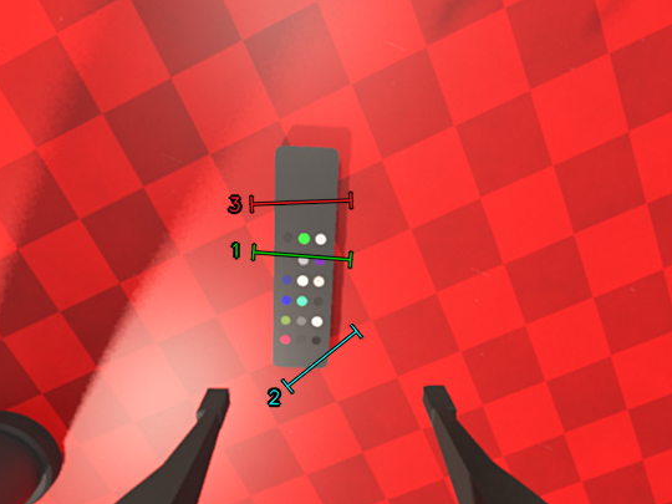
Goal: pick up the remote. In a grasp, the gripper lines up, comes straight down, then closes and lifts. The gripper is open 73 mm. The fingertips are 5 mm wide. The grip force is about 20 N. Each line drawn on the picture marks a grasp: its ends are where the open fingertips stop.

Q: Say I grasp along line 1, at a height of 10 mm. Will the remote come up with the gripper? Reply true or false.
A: true
